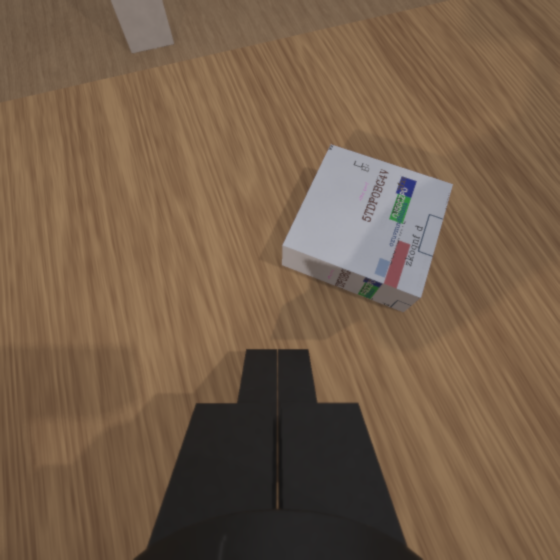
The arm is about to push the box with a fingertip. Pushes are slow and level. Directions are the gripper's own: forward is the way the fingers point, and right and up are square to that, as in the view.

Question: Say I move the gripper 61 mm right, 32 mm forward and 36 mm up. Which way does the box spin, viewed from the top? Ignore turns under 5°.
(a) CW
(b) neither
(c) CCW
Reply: c

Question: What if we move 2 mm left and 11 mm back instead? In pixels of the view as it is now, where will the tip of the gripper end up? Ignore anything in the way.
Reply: [271, 373]
